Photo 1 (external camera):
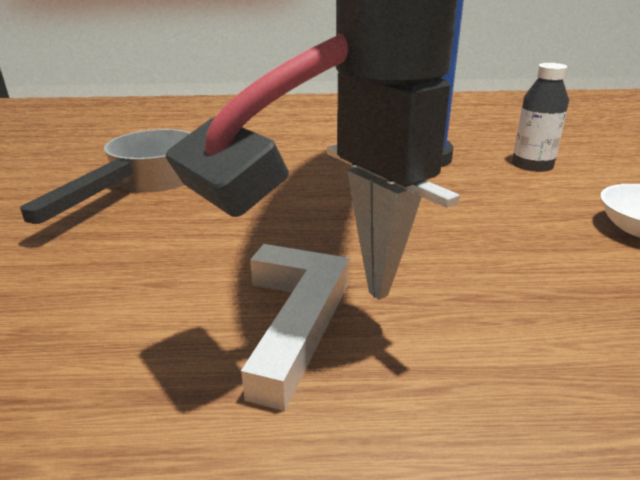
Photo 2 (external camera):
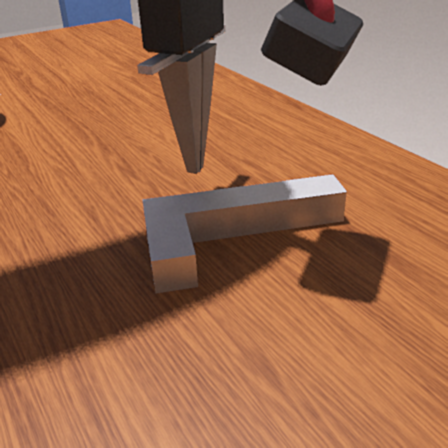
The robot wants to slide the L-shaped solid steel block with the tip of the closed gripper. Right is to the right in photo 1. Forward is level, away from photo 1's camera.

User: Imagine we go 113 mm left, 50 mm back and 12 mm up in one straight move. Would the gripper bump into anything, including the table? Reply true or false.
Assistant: false
